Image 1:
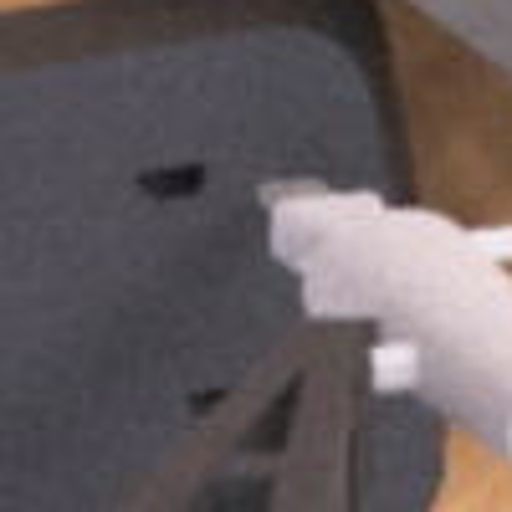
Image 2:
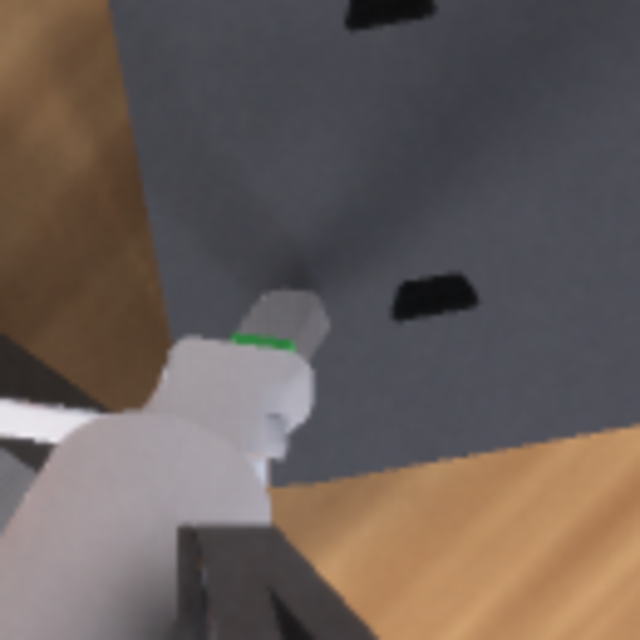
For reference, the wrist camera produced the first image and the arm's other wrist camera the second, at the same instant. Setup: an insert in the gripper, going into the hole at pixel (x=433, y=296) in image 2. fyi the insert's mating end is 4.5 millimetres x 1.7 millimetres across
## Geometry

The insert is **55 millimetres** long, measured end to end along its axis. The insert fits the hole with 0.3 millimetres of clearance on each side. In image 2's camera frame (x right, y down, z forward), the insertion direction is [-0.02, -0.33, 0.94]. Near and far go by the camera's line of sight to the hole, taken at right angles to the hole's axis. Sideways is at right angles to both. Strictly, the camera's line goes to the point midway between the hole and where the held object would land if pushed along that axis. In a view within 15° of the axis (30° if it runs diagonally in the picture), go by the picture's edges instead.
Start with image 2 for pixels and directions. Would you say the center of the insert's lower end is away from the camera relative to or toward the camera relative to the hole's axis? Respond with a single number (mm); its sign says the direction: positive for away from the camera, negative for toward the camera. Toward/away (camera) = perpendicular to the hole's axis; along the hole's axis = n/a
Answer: -2.7
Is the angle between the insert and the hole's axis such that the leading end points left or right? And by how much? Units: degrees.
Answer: right, 21°
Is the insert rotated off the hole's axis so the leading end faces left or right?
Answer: right
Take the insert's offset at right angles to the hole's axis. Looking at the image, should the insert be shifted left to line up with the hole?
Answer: No
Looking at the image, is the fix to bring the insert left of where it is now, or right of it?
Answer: The fix is to bring it right.
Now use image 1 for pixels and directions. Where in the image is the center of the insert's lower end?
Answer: (280, 188)
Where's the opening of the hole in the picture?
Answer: (173, 183)
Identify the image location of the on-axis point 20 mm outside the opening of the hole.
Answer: (132, 288)
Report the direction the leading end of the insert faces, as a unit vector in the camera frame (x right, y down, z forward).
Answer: [-0.35, -0.18, 0.92]
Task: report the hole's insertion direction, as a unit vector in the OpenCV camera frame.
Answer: [0.00, -0.28, 0.96]
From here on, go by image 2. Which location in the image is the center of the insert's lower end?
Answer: (299, 299)
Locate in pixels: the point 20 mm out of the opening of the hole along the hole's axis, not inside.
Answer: (487, 421)
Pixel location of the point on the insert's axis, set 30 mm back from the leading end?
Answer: (125, 542)
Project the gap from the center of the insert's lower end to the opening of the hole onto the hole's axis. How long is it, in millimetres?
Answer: 0.7 mm
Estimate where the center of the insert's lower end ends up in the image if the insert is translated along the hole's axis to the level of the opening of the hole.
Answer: (298, 295)
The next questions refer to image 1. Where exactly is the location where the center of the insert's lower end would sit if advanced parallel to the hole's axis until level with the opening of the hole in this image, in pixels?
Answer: (281, 185)
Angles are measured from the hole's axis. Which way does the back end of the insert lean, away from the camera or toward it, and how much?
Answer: Toward the camera, 12 degrees.
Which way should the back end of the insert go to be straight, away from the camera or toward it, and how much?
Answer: Away from the camera, 12 degrees.
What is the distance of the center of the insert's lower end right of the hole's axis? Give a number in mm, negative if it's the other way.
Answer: +7.2
